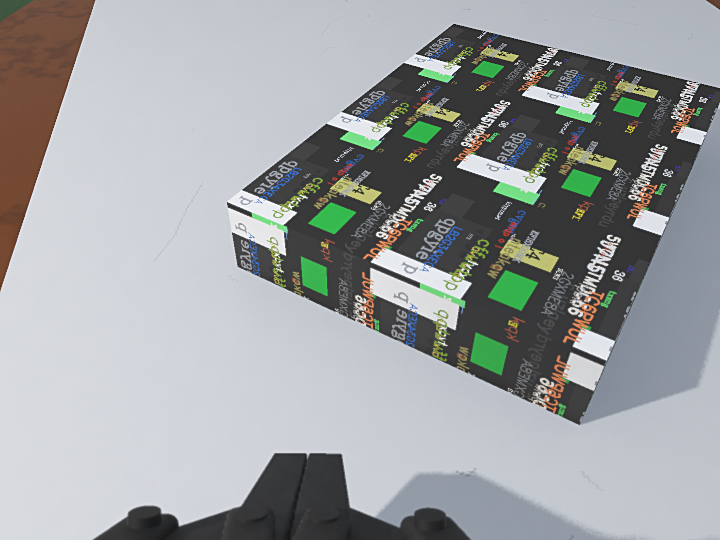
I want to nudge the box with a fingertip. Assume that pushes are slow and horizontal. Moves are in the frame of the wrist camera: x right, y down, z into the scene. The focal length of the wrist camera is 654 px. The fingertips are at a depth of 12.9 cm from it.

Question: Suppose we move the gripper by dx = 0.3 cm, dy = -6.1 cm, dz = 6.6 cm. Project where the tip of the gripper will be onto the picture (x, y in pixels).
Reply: (334, 220)

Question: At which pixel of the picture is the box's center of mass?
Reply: (500, 171)

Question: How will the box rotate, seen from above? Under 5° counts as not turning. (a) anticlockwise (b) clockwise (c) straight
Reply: b

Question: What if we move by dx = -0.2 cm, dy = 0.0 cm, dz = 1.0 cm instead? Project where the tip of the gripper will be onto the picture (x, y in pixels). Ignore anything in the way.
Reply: (303, 489)

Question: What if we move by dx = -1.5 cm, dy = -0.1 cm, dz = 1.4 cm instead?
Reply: (243, 479)

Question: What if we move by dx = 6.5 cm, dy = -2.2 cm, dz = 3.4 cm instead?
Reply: (579, 370)
